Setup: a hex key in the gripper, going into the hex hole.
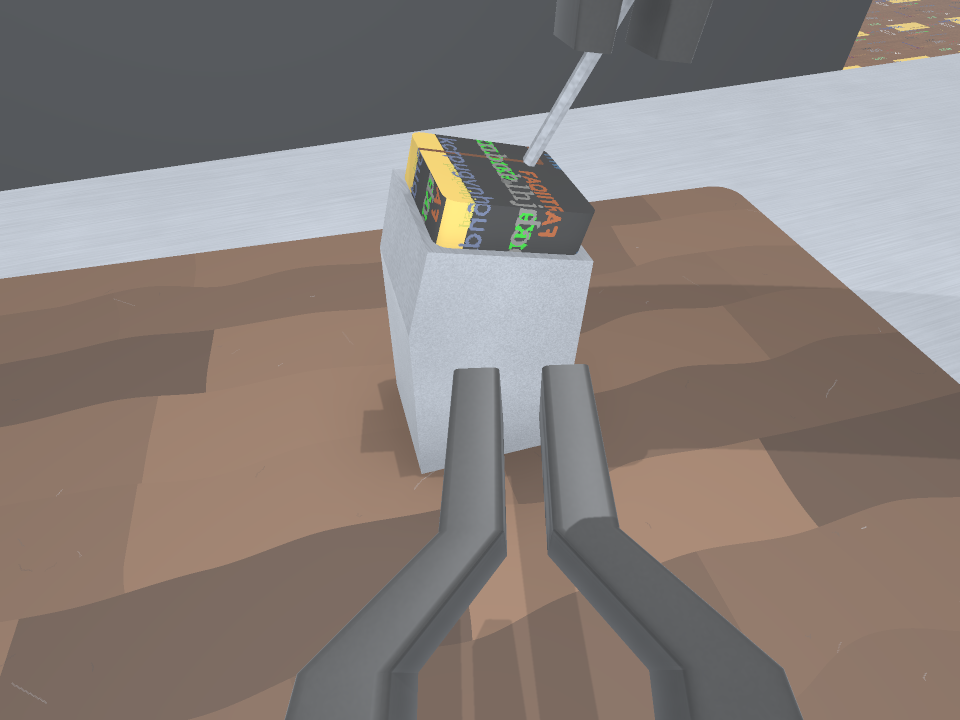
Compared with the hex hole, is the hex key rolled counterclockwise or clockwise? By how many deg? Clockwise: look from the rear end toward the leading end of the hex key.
Unclear from this view: somewhere between 33° clockwise and 0°. A closer look or another angle would help.
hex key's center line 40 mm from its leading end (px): [620, 7]

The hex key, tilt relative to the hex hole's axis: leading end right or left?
left

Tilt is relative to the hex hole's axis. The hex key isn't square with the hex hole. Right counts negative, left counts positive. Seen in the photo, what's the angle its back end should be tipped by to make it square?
12°
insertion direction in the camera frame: [-0.25, 0.73, 0.63]
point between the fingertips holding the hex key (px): [618, 47]
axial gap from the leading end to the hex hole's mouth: 9.7 mm
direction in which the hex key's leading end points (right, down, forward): [-0.43, 0.59, 0.68]
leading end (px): [528, 162]

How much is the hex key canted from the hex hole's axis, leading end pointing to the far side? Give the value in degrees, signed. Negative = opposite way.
5
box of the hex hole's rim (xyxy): [500, 178, 513, 184]
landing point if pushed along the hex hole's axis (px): [517, 197]
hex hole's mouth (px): [506, 181]

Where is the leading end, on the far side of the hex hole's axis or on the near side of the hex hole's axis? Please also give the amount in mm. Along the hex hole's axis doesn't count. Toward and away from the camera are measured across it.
near side, 8.0 mm
